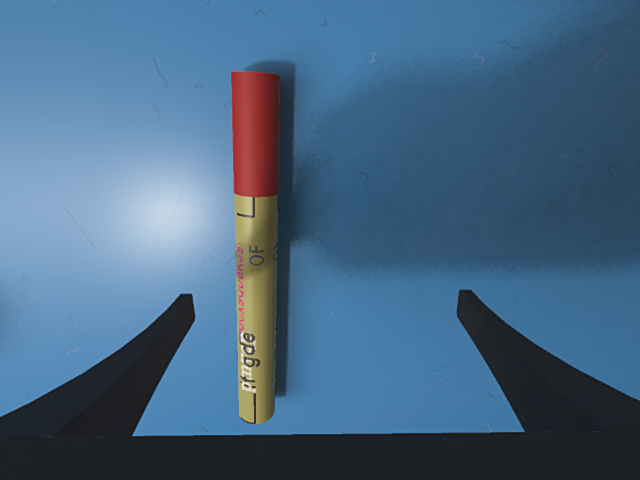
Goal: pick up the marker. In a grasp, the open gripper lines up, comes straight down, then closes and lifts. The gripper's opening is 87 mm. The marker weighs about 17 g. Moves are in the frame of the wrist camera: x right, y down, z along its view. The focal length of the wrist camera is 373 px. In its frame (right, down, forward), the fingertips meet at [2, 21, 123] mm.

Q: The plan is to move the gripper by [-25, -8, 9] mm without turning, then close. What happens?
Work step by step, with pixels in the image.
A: Open fingertips: [131, 278] and [376, 275]
Their height above the table: 22 mm
Way in: clear.
Between the pads: nothing. They close 6 mm short of it.
Answer: The fingers miss it, and close on air.

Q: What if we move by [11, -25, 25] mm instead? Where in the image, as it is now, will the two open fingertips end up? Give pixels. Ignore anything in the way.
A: [241, 231] and [461, 227]
